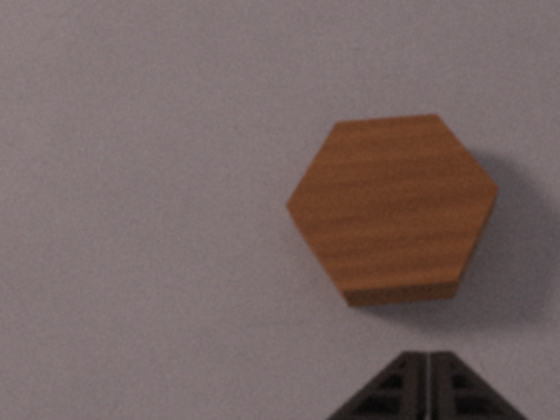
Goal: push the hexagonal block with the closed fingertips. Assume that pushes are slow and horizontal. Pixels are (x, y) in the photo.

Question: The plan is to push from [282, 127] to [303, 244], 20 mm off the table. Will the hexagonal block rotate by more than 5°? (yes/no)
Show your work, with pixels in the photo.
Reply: In the photo, it goes mostly down.
The center of mass is at [393, 208]. Projected to the push's height, it's at [393, 200].
The push's line passes left of the center of mass.
Pushing down, left of the center of mass, turns it counterclockwise.
Answer: yes
